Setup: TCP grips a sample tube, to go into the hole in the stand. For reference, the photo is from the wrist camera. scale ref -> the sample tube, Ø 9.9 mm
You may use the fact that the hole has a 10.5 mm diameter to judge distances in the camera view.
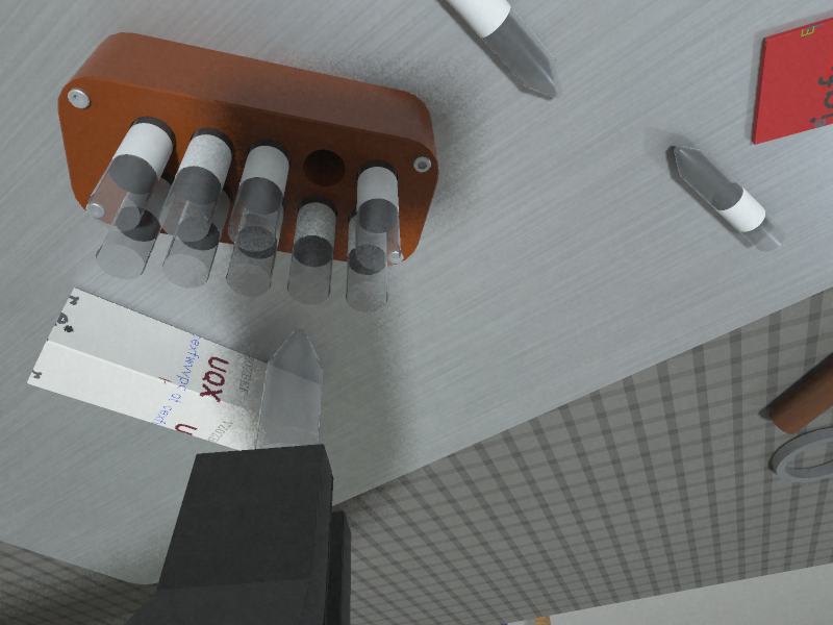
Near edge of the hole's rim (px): (326, 149)

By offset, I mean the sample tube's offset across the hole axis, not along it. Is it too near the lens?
No

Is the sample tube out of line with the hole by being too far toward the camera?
No

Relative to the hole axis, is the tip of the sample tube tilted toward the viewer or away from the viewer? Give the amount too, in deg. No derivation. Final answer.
0°
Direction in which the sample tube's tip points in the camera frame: [-0.05, -0.70, 0.71]
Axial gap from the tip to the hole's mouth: 54.2 mm
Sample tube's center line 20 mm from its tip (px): (289, 420)
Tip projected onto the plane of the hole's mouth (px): (317, 177)
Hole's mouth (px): (324, 168)
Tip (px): (299, 333)
